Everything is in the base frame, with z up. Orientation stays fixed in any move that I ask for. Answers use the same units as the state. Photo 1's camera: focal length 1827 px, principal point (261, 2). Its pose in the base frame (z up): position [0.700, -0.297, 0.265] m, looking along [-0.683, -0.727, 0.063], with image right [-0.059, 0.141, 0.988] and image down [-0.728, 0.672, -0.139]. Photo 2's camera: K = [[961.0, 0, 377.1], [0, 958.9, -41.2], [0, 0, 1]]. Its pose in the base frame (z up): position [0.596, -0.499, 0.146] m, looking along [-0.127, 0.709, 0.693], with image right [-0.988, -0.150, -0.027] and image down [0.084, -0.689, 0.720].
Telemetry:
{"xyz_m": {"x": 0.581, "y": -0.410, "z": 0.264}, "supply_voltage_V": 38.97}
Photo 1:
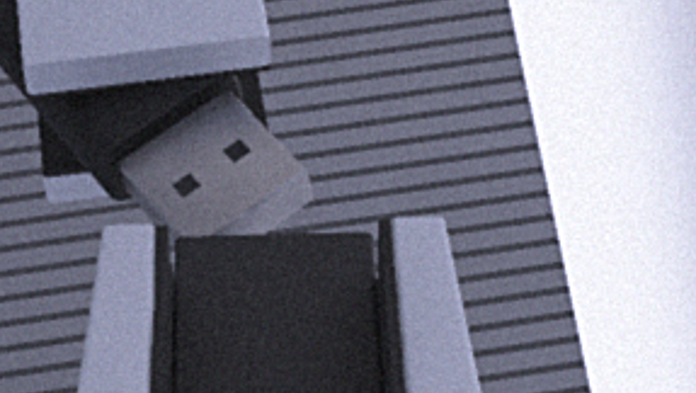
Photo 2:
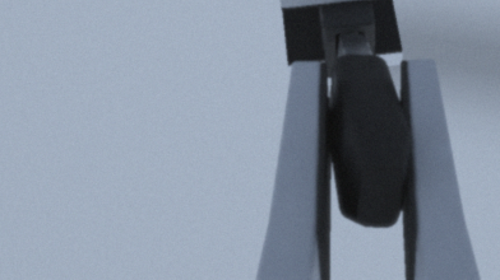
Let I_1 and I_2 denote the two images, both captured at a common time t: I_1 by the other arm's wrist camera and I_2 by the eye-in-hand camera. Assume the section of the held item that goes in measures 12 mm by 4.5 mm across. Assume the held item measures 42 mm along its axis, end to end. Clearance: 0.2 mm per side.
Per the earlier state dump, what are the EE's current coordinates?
{"x": 0.581, "y": -0.410, "z": 0.264}

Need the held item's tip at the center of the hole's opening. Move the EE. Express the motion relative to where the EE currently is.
{"x": -0.001, "y": 0.004, "z": 0.001}

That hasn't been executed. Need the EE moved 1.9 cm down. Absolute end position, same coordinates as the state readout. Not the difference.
{"x": 0.581, "y": -0.410, "z": 0.245}
